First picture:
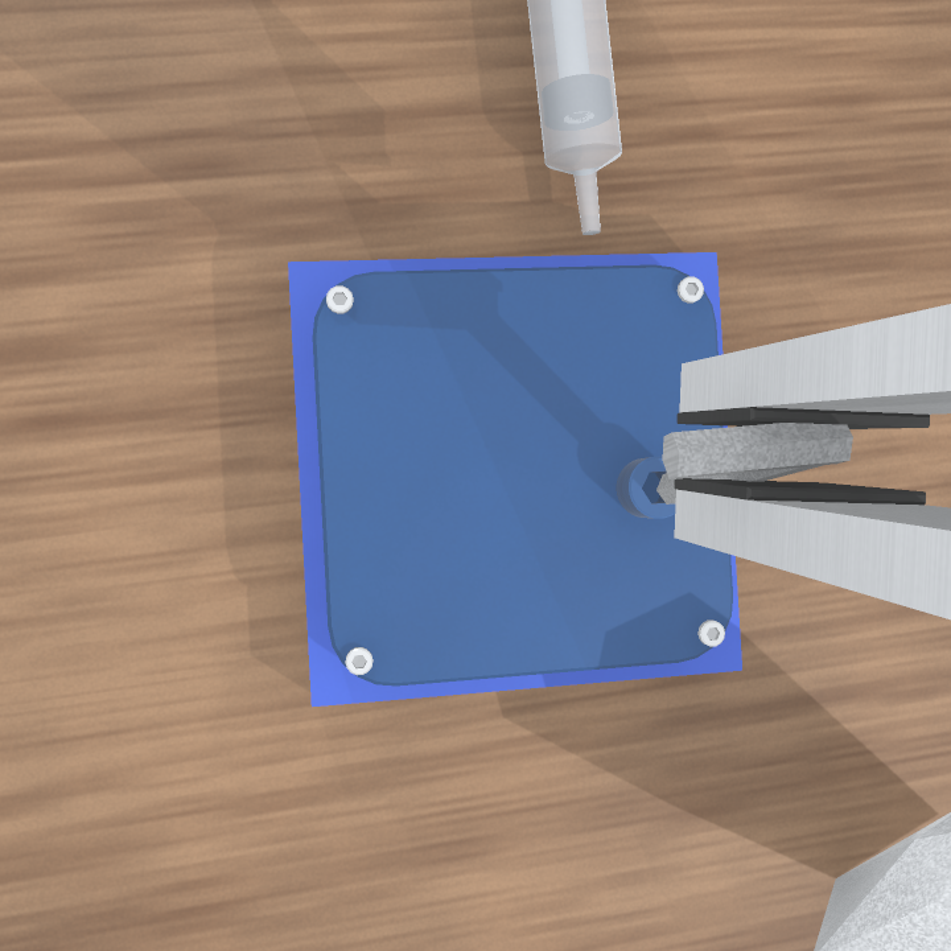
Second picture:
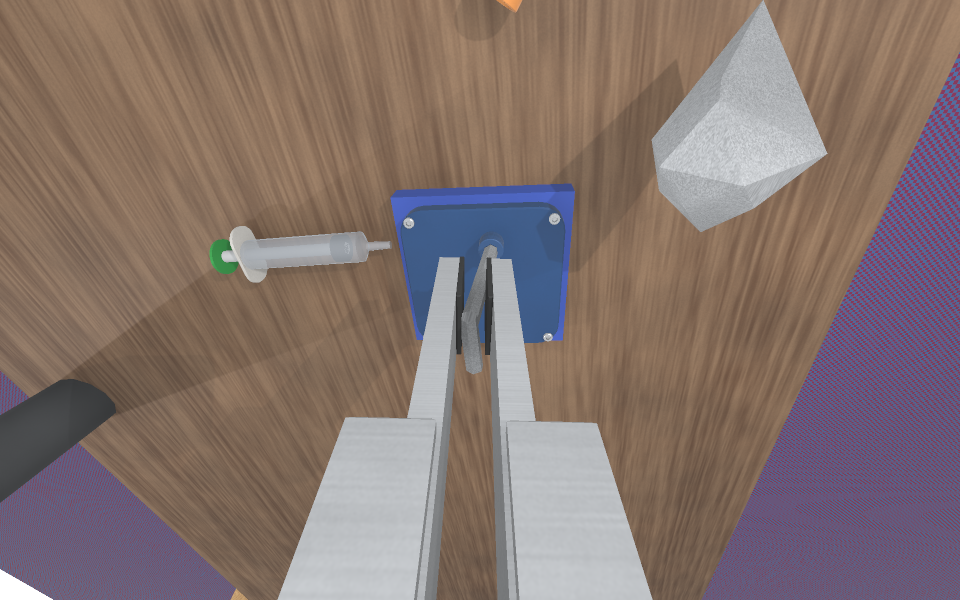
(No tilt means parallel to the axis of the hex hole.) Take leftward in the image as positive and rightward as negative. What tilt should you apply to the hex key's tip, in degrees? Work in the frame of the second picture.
5°
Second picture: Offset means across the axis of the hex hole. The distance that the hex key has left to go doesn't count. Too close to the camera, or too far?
Too close.
